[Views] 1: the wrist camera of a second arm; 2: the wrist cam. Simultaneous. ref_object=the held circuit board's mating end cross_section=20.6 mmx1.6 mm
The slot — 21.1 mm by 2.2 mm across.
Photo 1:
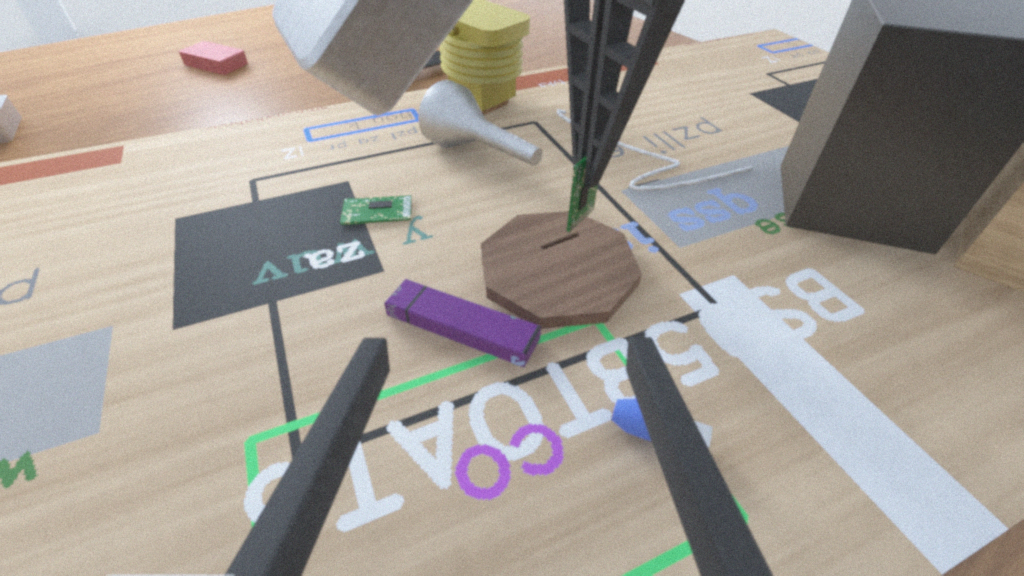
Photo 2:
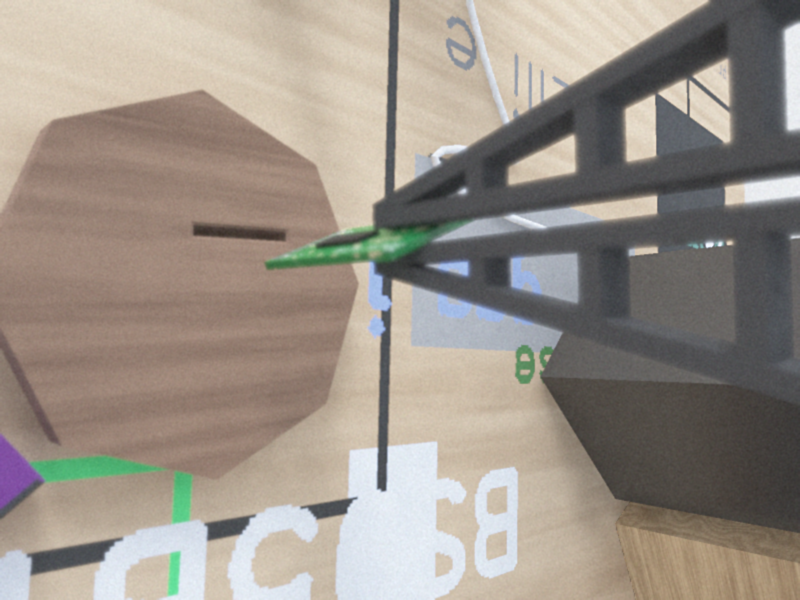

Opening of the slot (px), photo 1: (560, 240)
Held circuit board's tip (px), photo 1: (580, 220)
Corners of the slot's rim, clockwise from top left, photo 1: (541, 246), (577, 232), (580, 235), (543, 249)
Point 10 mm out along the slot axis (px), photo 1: (562, 224)
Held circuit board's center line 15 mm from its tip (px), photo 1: (583, 194)
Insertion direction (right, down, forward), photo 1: [-0.01, 0.71, 0.70]
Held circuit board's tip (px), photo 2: (307, 248)
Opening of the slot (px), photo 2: (243, 233)
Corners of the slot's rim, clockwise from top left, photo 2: (194, 224), (287, 231), (287, 241), (194, 235)
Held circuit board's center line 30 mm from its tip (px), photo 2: (412, 236)
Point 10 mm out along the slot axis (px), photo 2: (270, 226)
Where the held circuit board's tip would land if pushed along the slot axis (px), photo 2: (273, 255)
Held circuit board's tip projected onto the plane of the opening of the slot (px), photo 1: (577, 241)

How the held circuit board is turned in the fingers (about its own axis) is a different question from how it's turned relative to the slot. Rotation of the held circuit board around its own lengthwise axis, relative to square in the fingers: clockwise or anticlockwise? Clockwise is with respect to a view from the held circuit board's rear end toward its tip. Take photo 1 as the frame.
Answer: Anticlockwise

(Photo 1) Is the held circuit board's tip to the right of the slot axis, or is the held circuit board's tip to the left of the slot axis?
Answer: Right

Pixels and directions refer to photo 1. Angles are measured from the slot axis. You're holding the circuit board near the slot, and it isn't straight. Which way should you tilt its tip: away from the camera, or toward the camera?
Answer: toward

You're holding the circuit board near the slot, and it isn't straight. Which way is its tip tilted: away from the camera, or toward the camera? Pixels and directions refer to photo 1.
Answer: away

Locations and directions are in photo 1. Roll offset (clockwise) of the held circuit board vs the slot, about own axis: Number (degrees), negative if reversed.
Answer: -21.3
